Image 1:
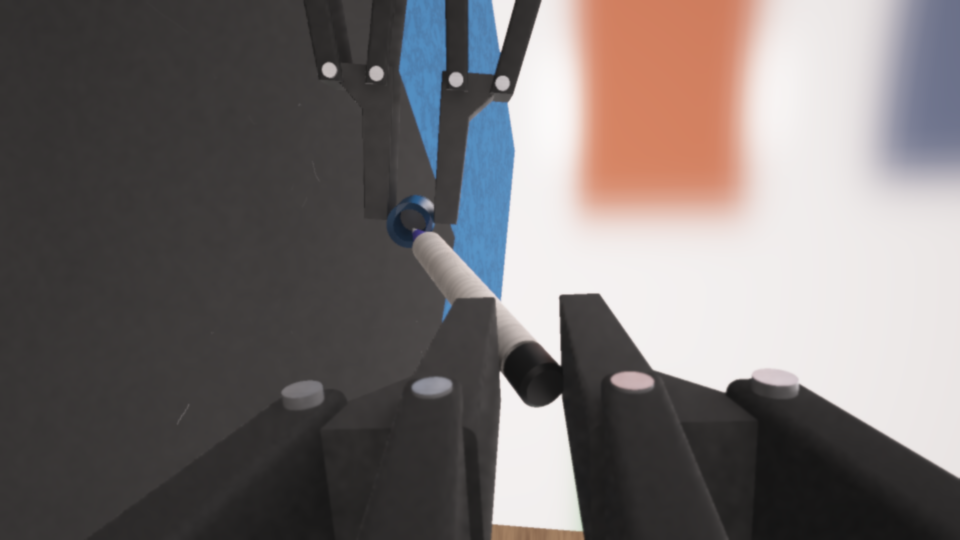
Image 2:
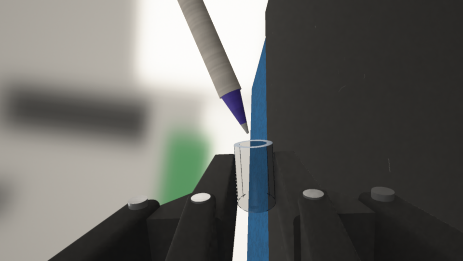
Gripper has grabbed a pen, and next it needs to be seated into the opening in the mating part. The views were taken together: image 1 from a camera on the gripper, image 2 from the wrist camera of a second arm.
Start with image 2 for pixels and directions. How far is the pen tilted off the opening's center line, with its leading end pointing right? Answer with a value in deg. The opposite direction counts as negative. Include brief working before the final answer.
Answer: Leading end at [248, 133]
50 mm back along its center line: [198, 19]
If it were straight, that would be at [239, 1]
The difference has a component of 43.8 px left
At about 2.57 px/mm, that's 43.8 / 2.57 = 17.0 mm
Its back end leans asin(17.0 / 50) = 20° that way, so its leading end points right
Answer: 20
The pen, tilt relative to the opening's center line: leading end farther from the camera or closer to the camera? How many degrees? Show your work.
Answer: If it were straight, the pen would be seen about 80° from end-on
It's seen about 89° from end-on
Its back end leans 89 - 80 = 9° farther from the camera, so its leading end points closer to the camera
Answer: 9° closer
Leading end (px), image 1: [413, 229]
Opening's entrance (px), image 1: [409, 225]
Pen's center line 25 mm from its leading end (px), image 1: [435, 255]
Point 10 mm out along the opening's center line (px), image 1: [406, 230]
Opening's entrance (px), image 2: [253, 143]
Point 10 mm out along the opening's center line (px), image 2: [251, 118]
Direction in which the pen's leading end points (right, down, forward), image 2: [0.40, 0.92, -0.02]
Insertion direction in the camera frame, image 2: [0.07, 0.99, 0.15]
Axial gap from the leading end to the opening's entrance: 4.0 mm
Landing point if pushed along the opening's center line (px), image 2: [248, 143]
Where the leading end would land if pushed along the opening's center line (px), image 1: [414, 227]
